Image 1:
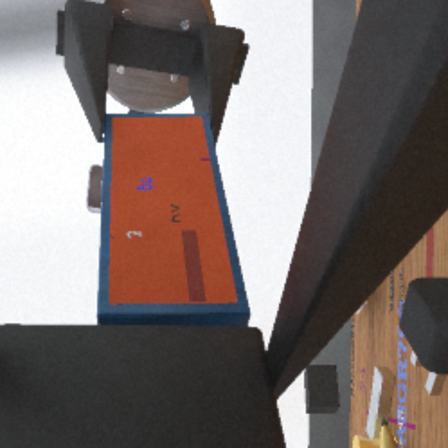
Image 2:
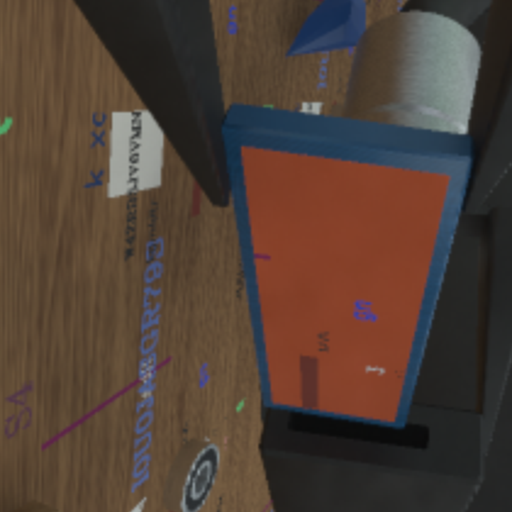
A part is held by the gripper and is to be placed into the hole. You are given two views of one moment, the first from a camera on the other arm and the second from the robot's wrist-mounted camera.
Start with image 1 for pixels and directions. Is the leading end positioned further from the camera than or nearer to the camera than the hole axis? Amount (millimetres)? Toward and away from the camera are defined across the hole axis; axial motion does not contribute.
1.2 mm nearer
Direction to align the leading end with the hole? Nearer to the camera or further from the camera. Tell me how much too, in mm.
1.2 mm further
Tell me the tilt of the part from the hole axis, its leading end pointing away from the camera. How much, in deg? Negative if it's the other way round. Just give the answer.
1
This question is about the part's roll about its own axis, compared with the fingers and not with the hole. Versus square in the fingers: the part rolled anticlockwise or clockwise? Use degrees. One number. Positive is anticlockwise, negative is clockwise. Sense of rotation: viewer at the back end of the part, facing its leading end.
-8
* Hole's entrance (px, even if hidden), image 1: (146,350)
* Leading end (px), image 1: (173,323)
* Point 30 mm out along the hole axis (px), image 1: (144,284)
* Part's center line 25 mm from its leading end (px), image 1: (168,270)
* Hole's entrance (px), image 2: (358,427)
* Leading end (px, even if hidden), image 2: (334,407)
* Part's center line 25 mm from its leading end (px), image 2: (336,375)
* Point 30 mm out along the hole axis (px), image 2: (361,392)
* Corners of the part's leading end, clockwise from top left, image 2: (269,388), (404,410), (402,427), (265,405)
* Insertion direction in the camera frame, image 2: [-0.04, 0.66, 0.75]
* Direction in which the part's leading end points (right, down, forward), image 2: [-0.06, 0.66, 0.75]
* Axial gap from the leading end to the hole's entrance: 9.8 mm
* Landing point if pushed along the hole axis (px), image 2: (334,418)
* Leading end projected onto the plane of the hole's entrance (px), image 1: (174,346)
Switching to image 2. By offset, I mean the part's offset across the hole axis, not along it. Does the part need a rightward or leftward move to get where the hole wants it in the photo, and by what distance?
Rightward, 8.7 mm
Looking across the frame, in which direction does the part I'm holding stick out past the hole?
To the left.
